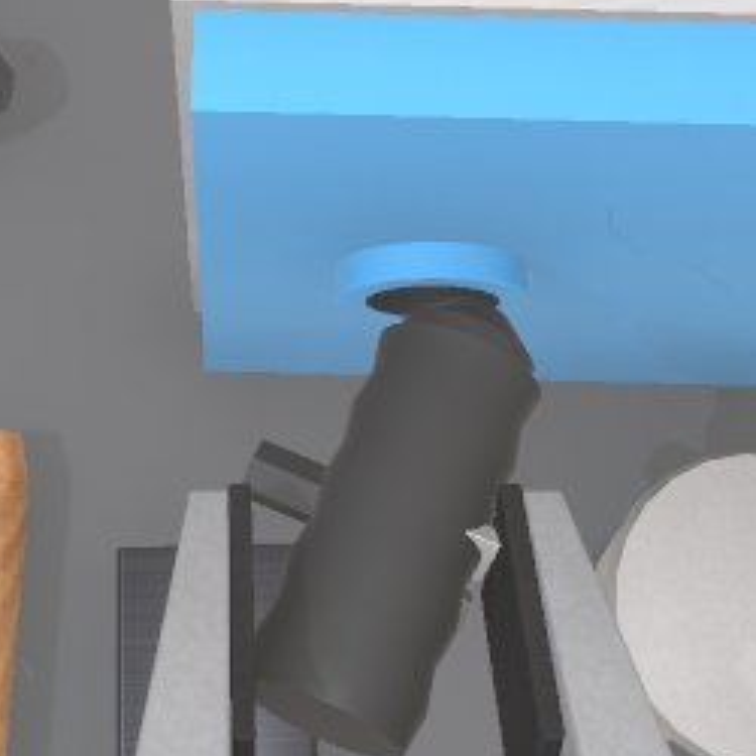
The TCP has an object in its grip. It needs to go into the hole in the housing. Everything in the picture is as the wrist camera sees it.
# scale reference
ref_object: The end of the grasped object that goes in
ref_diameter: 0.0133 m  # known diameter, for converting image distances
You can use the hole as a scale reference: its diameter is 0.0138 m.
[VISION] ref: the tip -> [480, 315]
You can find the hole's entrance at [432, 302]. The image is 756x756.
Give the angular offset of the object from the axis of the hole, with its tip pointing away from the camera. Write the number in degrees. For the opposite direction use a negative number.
14

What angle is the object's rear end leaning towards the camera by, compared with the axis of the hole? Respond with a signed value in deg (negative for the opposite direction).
14

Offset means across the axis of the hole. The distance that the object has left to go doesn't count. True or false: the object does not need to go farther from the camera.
False

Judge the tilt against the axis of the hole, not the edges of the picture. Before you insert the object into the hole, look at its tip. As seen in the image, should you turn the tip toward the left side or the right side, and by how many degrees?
The left side, 21 degrees

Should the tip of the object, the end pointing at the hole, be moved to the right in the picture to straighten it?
No

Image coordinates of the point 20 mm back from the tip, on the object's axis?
[407, 500]

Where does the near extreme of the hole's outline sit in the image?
[431, 285]

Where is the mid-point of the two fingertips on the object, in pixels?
[369, 538]

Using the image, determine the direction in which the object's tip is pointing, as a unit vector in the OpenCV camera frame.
[0.40, -0.78, 0.47]

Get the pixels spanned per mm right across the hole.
9.8

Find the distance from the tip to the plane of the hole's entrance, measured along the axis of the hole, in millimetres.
3.7

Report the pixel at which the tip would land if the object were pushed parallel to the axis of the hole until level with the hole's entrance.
[479, 278]

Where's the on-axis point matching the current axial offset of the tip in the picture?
[433, 337]

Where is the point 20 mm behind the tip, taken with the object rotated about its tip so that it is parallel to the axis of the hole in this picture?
[485, 527]
